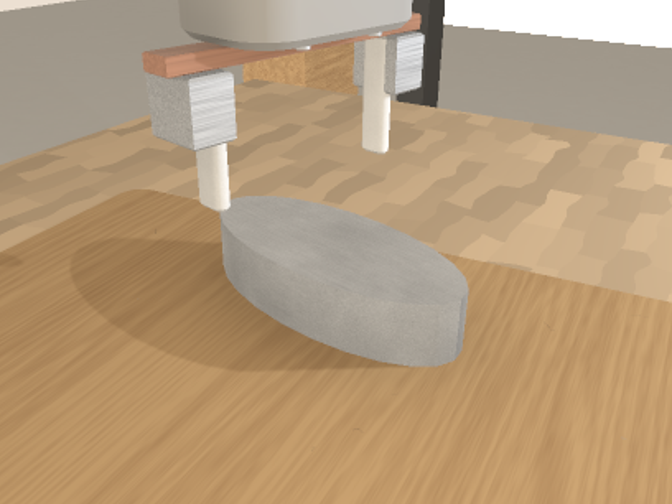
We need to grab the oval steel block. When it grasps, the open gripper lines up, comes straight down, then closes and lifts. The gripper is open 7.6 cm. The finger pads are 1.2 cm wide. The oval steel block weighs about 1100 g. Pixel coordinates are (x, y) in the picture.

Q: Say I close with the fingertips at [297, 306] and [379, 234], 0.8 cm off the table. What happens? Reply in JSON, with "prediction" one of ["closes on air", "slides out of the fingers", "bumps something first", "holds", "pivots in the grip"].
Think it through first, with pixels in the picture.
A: Way in: a finger hits the oval steel block at [288, 267].
Answer: {"prediction": "bumps something first"}
